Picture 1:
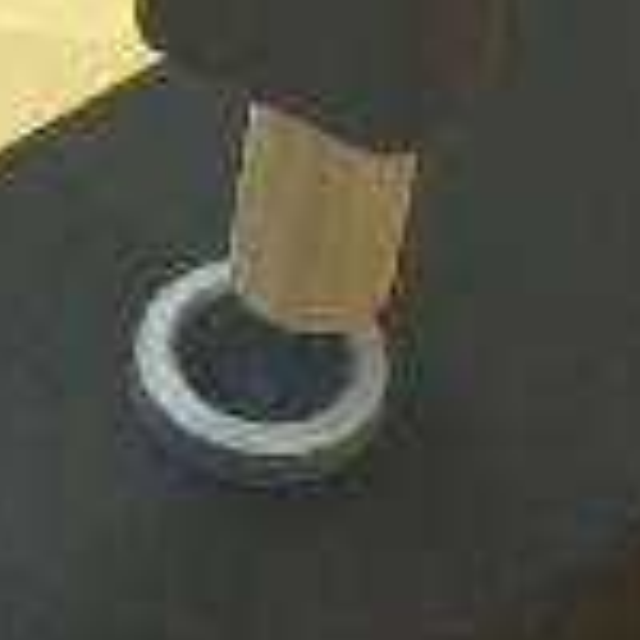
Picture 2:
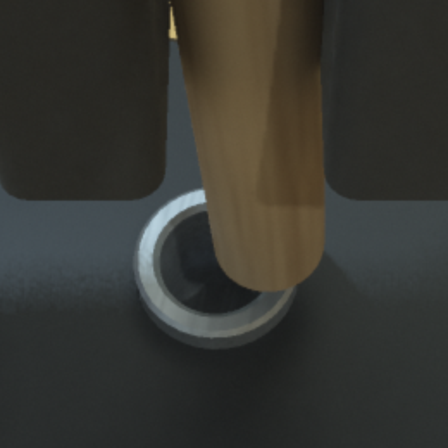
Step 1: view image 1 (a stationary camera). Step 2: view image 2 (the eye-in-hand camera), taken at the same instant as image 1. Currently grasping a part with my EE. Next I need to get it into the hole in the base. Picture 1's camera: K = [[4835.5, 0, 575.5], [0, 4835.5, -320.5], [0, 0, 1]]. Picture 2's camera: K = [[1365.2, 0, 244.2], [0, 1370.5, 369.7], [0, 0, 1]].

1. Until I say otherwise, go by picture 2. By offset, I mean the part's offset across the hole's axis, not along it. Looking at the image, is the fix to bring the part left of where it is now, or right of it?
The fix is to bring it left.
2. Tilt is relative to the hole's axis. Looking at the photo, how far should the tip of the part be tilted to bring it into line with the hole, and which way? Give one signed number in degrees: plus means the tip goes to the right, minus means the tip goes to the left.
-2°
